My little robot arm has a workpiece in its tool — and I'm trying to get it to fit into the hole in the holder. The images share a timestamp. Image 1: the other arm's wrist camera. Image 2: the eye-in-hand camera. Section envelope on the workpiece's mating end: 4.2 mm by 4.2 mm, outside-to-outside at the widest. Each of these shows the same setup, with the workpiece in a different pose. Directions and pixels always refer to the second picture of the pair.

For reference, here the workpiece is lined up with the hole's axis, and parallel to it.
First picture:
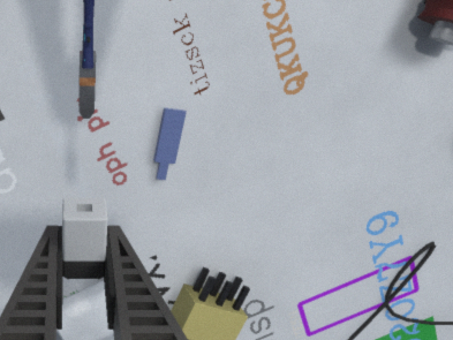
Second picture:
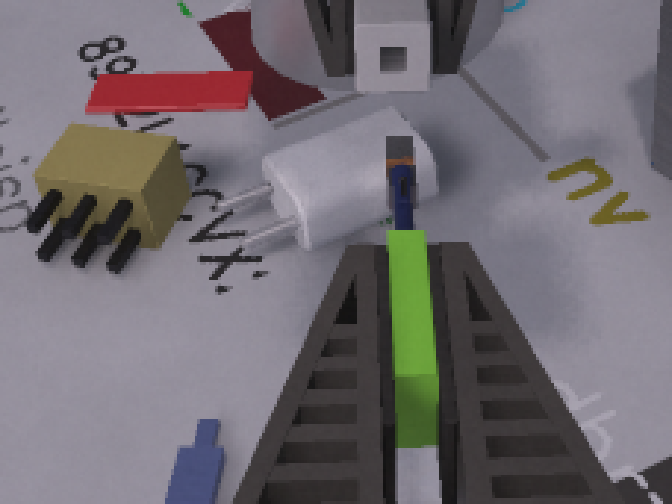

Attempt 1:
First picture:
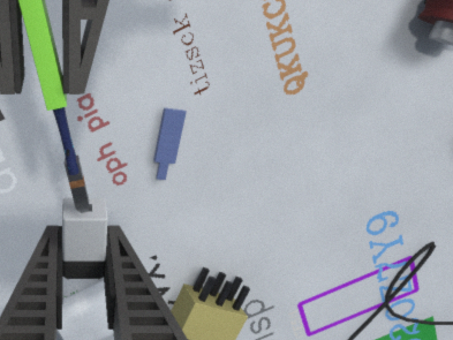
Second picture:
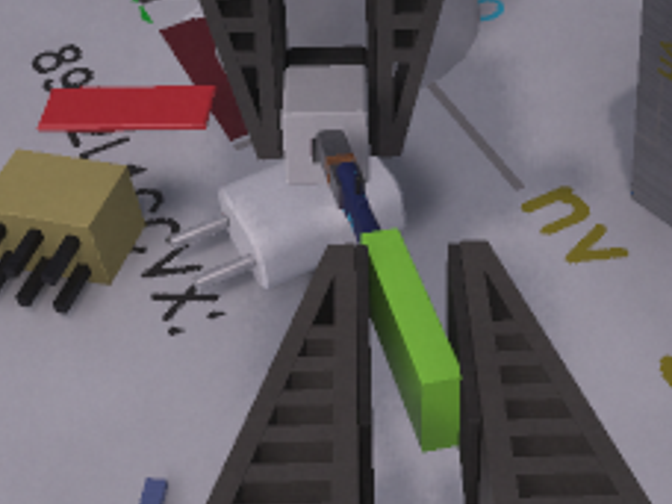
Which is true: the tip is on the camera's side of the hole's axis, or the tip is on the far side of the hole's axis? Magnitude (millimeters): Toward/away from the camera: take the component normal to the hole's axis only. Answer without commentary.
camera's side, 3.4 mm
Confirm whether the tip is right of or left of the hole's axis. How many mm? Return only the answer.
0.0 mm
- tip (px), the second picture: [326, 135]

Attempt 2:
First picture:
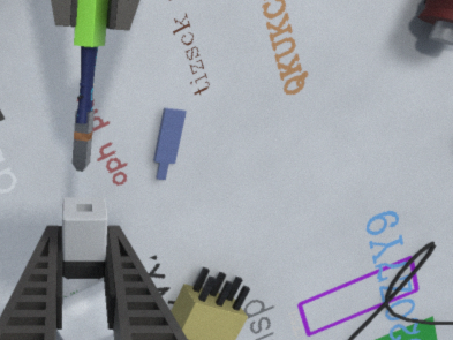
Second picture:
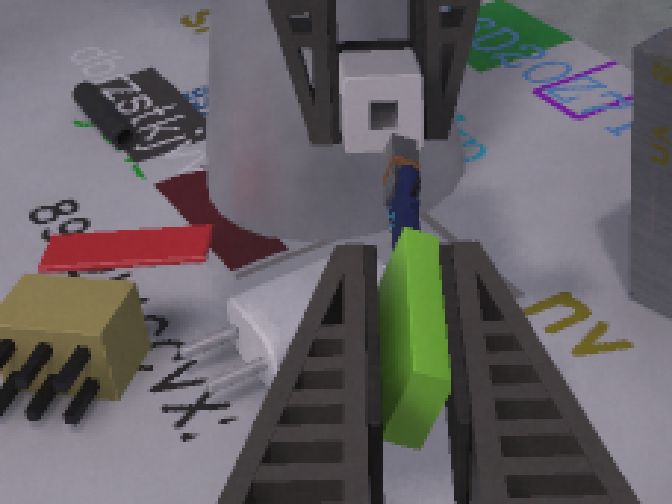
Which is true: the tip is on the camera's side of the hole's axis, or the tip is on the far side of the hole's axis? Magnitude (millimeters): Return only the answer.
far side, 0.3 mm
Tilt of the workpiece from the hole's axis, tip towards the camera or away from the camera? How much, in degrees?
towards, 9 degrees
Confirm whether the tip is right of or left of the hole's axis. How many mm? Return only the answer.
right, 1.3 mm
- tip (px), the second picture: [399, 140]

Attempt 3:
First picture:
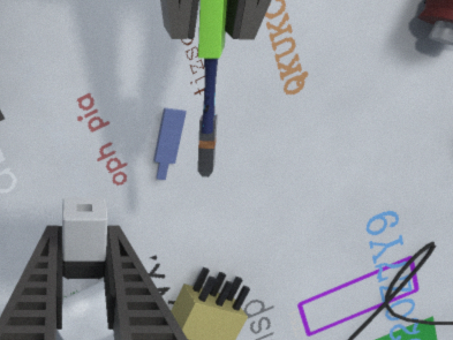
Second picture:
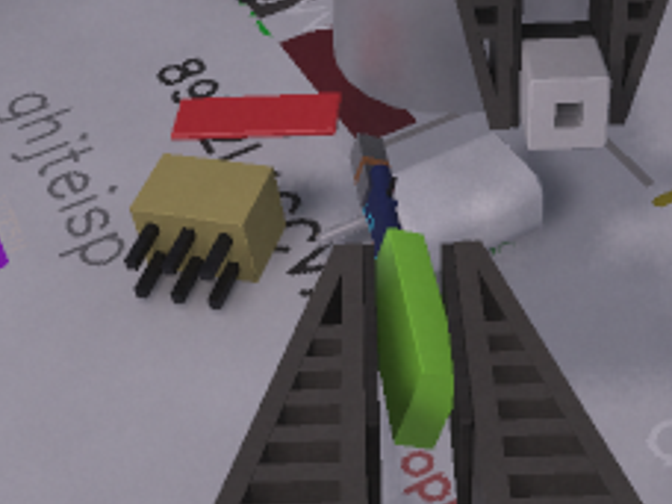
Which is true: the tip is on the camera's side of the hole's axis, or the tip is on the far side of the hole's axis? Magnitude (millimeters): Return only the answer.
camera's side, 9.2 mm
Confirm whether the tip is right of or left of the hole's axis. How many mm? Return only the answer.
left, 33.7 mm
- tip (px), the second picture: [364, 139]

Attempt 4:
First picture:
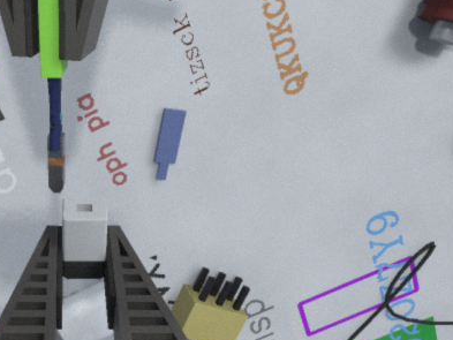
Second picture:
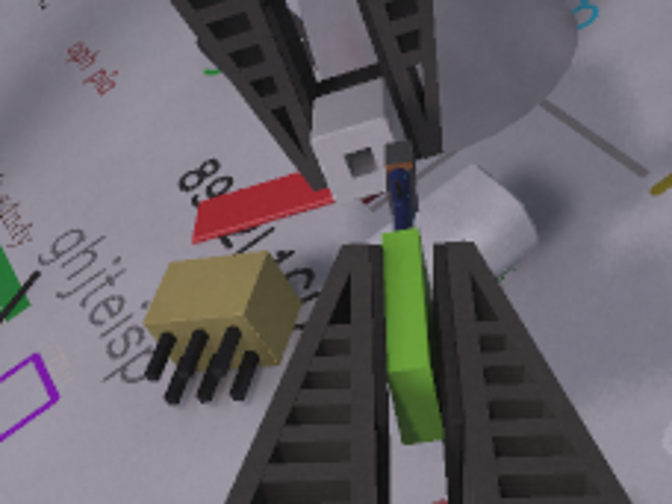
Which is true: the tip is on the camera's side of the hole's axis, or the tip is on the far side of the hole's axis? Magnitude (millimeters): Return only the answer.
camera's side, 7.5 mm
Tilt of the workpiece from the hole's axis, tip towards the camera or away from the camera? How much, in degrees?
0 degrees
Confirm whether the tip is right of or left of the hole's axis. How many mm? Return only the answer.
right, 6.3 mm
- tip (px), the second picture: [399, 146]
